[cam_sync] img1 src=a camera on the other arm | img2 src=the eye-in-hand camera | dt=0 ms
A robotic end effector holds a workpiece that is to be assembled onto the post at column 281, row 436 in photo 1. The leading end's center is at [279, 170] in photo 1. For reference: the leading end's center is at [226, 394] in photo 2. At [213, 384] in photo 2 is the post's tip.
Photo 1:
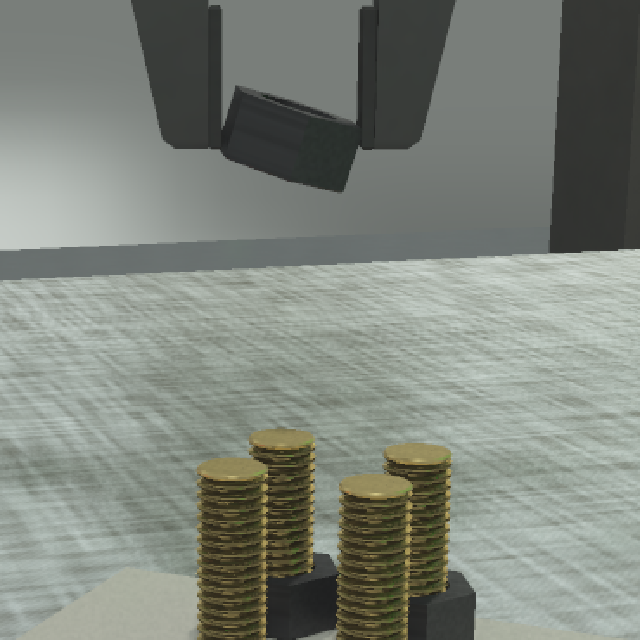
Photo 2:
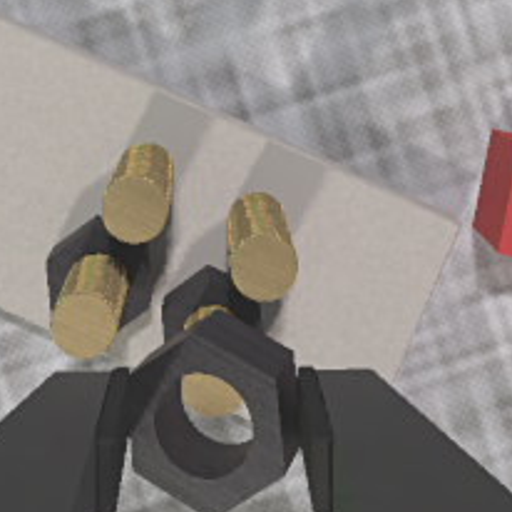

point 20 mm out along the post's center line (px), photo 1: [283, 321]
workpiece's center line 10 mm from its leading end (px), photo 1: [298, 108]
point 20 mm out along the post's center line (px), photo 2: [214, 435]
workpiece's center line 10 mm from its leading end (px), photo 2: [203, 425]
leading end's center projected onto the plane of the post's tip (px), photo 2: [222, 284]
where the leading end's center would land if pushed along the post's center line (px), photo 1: [276, 461]

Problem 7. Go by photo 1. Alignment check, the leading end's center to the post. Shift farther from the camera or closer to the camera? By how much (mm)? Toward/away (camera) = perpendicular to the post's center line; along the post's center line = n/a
farther, 17.0 mm

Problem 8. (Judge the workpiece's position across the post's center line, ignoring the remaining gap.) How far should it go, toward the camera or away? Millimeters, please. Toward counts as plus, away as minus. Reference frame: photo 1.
-17.0 mm

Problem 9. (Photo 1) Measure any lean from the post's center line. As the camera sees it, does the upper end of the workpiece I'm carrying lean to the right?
Yes

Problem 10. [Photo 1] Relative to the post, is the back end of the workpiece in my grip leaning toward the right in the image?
Yes

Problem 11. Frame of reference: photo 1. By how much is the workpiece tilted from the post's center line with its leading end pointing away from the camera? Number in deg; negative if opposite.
0

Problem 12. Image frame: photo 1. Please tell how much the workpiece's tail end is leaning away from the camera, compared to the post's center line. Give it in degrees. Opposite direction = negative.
0

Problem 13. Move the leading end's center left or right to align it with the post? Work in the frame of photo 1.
right

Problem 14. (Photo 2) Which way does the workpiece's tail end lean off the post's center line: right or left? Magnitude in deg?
left, 17°

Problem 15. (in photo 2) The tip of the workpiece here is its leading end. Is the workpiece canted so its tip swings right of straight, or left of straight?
Right
